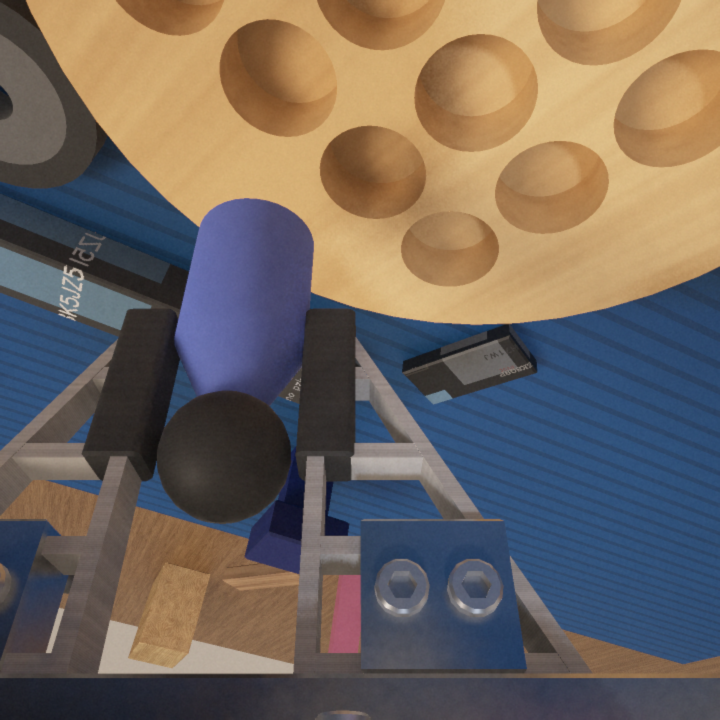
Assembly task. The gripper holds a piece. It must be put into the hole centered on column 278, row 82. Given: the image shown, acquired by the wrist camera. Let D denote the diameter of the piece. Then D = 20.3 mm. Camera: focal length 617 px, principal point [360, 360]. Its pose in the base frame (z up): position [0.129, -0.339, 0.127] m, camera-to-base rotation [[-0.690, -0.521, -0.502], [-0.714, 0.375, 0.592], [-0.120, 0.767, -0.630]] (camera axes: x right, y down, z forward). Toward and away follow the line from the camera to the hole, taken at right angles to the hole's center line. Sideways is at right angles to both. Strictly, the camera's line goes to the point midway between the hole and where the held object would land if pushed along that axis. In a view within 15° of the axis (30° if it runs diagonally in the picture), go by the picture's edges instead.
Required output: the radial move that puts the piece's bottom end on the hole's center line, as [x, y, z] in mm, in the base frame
[10.9, -9.6, 0.0]

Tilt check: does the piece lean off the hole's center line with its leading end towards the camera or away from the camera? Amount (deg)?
towards, 1 deg

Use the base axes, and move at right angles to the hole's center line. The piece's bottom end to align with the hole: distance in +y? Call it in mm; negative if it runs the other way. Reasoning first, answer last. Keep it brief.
Move right ≈ -6.5 mm, along [-0.93, -0.37, 0.00]
Move away from the camera ≈ -12.9 mm, along [-0.37, 0.93, 0.00]
y: -6.5 × -0.37 + -12.9 × 0.93 = -9.6 mm
Final answer: -9.6

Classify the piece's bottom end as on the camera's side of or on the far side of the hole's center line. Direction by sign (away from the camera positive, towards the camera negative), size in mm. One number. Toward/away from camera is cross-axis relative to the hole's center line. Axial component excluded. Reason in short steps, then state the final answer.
Leading end at [257, 241], hole at [278, 82]
Gap along the axis ≈ 29.0 mm
Pushed straight in, it lands at [288, 151]
Its miss has a component of 57.8 px away from the camera
Scale that way ≈ 4.47 px/mm
Offset = 57.8 / 4.47 = 12.9 mm
Final answer: 12.9

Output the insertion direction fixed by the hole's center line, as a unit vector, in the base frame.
[0.00, 0.00, -1.00]

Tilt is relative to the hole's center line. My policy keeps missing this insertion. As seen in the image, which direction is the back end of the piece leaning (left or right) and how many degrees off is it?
Right, 8 degrees

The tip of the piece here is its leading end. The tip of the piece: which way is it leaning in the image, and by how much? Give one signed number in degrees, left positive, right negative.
8°

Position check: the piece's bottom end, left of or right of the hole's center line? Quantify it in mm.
right, 6.5 mm

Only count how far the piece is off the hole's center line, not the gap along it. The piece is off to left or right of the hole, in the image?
Right

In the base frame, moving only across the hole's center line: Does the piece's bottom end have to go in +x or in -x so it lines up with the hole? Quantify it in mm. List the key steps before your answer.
Move right ≈ -6.5 mm, along [-0.93, -0.37, 0.00]
Move away from the camera ≈ -12.9 mm, along [-0.37, 0.93, 0.00]
x: -6.5 × -0.93 + -12.9 × -0.37 = 10.8 mm
Final answer: +x, 10.8 mm

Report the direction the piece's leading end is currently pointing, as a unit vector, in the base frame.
[0.13, 0.03, -0.99]

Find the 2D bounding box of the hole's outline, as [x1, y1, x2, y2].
[219, 19, 336, 136]

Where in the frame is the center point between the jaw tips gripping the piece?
[244, 323]

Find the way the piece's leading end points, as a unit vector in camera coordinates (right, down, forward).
[0.01, -0.82, 0.57]
